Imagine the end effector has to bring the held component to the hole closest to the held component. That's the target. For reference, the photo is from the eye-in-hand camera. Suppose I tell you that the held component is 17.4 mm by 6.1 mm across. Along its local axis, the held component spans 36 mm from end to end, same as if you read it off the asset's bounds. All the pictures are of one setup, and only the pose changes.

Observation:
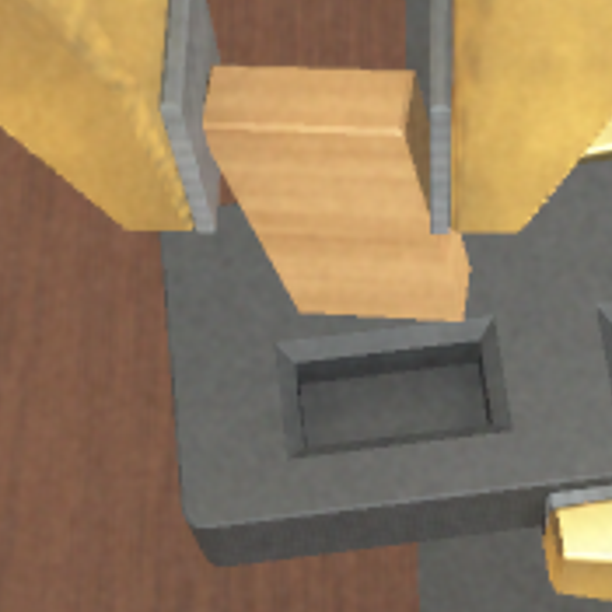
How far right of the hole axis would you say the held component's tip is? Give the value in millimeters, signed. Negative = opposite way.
-0.1
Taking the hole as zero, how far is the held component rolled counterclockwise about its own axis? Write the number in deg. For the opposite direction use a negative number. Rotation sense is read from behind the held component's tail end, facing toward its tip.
-15.3
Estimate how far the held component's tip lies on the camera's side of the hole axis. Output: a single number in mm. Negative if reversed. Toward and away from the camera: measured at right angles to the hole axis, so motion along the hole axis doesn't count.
-2.4
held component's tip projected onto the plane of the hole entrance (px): (390, 367)

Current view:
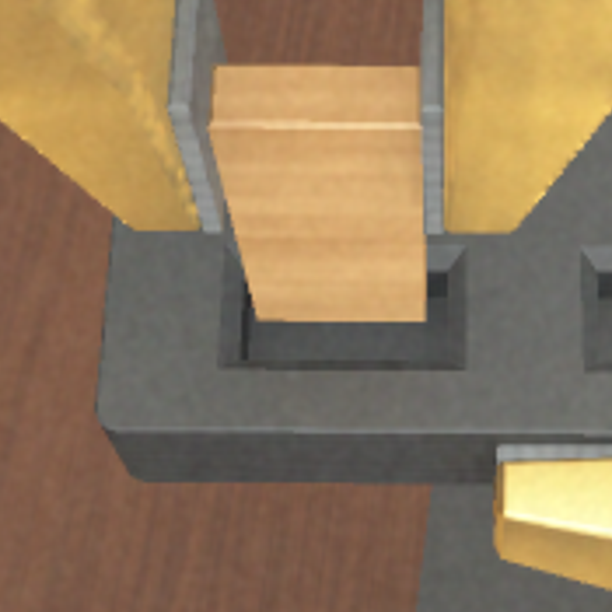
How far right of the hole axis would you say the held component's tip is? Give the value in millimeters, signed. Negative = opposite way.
0.0
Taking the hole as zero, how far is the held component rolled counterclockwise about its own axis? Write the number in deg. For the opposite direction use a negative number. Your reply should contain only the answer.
0.0
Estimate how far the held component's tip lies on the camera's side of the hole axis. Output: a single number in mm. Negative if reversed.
0.0
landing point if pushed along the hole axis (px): (344, 306)

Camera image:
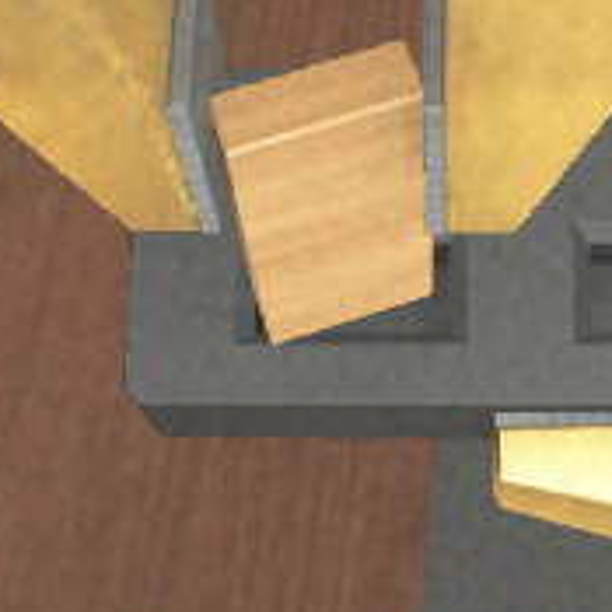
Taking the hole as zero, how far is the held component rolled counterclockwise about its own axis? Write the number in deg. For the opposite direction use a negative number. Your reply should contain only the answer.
20.1
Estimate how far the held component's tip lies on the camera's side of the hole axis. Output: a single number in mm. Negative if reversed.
5.8
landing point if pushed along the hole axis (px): (351, 332)

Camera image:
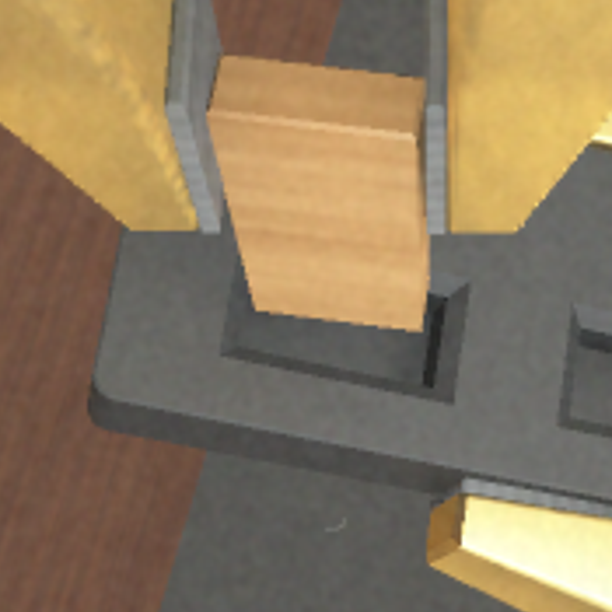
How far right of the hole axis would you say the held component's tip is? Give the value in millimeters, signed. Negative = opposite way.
-2.0
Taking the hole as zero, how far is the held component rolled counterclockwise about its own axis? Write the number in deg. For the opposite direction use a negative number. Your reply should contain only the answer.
-0.9
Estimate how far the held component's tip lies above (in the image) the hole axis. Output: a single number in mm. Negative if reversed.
0.1
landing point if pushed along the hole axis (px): (330, 314)

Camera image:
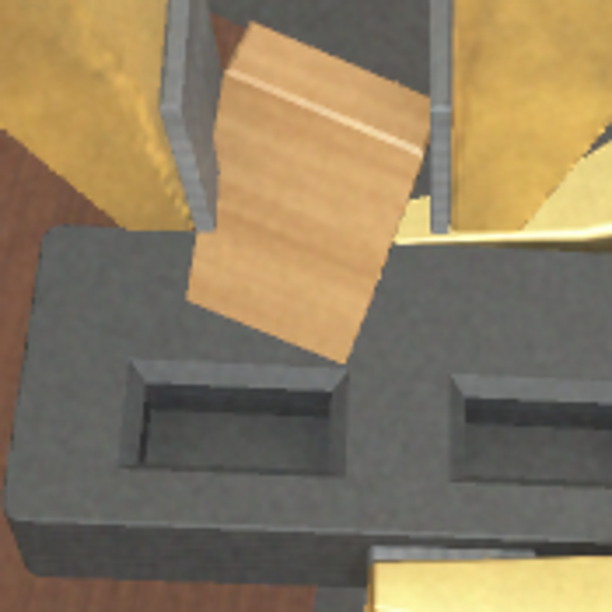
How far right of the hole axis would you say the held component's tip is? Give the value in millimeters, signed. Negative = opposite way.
4.8
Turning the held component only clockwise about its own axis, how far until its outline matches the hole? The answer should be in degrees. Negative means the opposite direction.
-17.5
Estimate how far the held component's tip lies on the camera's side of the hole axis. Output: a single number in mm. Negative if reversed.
0.8
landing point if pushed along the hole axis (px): (277, 422)

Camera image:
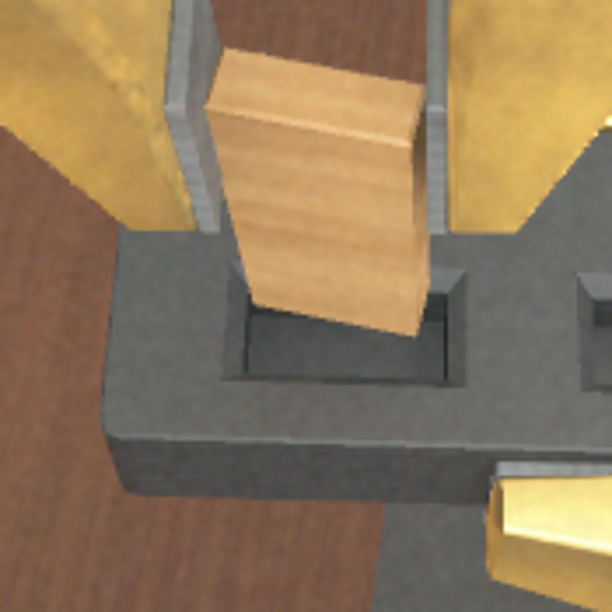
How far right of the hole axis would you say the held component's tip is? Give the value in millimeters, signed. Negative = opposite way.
-0.6
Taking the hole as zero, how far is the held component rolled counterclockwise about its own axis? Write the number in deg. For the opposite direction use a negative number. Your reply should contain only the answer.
-12.0
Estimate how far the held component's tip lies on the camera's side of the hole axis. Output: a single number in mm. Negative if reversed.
0.0
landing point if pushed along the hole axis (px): (341, 323)
